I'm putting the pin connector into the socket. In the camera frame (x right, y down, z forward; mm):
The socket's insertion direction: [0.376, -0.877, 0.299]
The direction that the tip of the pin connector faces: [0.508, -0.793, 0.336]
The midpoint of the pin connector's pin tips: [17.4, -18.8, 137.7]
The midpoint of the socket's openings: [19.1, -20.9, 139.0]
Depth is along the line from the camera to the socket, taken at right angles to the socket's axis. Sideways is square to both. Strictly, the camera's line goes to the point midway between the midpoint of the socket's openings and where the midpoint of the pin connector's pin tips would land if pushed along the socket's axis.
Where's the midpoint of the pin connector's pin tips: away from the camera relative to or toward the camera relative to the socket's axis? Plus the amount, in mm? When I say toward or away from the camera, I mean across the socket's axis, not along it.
toward, 0.5 mm
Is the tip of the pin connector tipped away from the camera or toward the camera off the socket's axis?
away
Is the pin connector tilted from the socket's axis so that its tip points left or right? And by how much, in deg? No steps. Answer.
right, 9°
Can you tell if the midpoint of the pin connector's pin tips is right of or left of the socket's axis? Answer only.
left
